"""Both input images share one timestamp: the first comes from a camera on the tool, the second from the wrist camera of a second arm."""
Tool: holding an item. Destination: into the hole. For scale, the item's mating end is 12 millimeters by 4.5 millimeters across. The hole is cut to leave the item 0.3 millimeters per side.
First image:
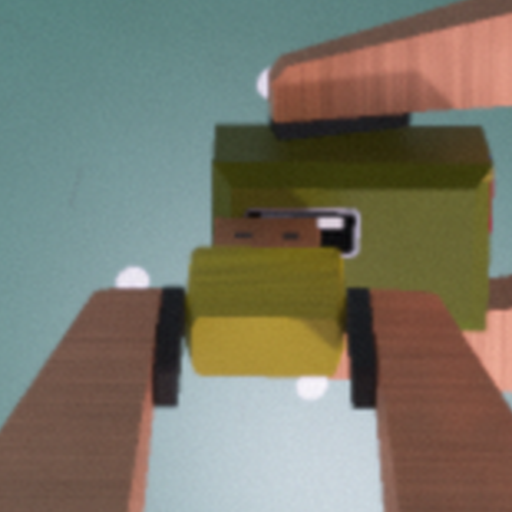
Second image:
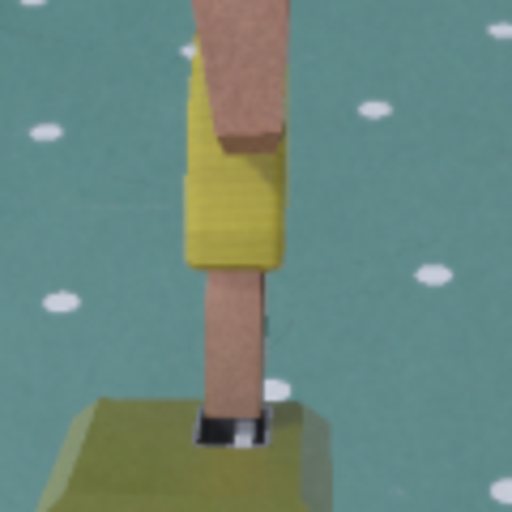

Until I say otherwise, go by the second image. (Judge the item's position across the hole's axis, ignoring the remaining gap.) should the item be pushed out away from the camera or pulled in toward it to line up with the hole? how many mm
pulled in toward the camera, 4.0 mm

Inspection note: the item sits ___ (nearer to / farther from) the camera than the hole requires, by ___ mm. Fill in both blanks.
Farther from, 4.0 mm

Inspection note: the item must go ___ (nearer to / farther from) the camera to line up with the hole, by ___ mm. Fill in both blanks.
Nearer to, 4.0 mm
